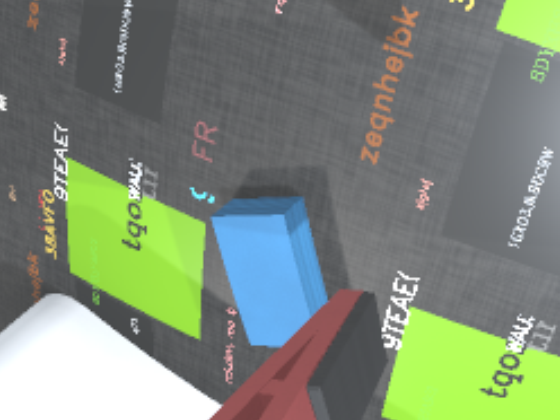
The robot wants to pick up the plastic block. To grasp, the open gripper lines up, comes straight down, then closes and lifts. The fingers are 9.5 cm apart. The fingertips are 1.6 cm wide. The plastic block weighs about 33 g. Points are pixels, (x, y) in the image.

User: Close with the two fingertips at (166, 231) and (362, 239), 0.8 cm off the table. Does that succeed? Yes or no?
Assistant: Yes
